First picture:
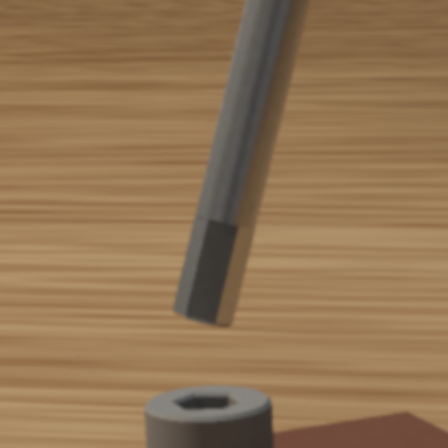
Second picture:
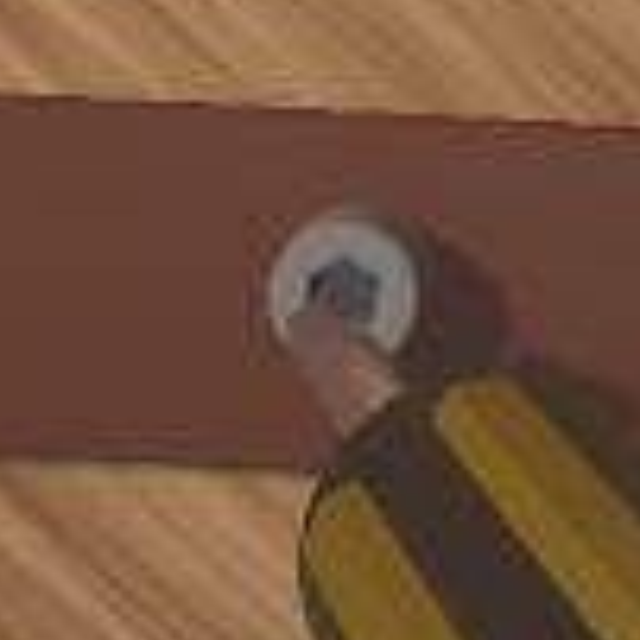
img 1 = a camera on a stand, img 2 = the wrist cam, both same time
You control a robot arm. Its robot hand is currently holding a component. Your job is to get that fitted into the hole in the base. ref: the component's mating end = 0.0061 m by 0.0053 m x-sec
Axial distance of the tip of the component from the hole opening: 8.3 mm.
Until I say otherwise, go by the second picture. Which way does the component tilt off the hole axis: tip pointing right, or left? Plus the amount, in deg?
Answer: Left, 18°
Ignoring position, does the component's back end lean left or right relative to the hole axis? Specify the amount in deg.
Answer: Right, 18°
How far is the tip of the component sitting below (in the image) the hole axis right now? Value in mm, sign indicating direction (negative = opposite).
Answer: 0.6
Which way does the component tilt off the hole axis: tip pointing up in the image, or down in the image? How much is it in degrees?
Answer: 0°
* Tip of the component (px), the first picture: (201, 321)
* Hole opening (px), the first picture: (207, 400)
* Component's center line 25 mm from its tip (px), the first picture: (261, 70)
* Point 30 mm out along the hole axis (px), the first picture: (193, 99)
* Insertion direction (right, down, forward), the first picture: [0.05, 0.96, 0.26]
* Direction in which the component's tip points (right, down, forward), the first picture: [-0.23, 0.97, 0.12]
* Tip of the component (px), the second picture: (321, 329)
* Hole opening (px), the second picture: (343, 298)
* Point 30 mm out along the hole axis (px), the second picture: (283, 393)
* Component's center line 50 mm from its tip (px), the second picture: (447, 504)
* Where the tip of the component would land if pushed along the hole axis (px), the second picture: (336, 305)
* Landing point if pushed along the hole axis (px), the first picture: (205, 403)
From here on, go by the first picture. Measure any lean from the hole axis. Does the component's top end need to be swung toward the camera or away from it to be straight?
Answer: The top end needs to be swung toward the camera.
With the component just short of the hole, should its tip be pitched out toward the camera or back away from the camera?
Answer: Back away from the camera
